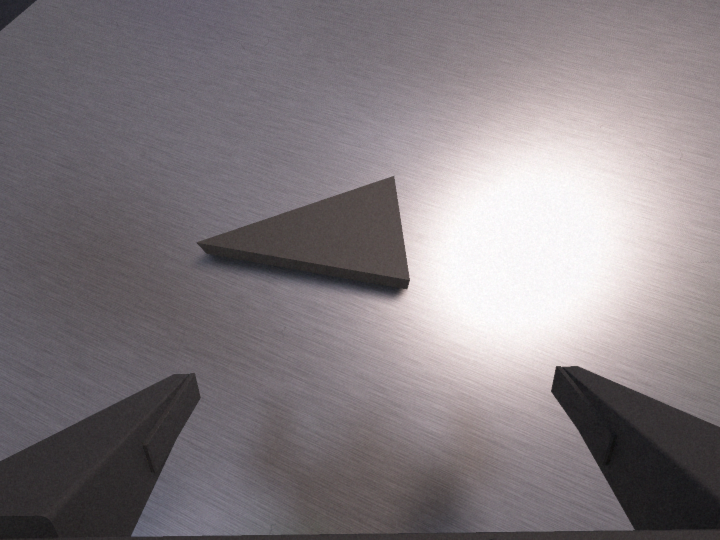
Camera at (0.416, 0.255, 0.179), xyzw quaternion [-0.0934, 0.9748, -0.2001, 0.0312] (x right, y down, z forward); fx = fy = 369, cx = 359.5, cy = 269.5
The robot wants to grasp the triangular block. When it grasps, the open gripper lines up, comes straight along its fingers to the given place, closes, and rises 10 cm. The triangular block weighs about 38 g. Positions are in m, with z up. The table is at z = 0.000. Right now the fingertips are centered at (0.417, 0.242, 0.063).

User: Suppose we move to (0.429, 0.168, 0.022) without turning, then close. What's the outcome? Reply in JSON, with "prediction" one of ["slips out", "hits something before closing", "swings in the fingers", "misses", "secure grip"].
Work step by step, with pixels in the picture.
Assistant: Open fingertips: (264, 231) and (485, 226)
Their height above the table: 0.022 m
Way in: clear.
Between the pads: nothing. They close 0.009 m to the side of it.
Answer: {"prediction": "misses"}
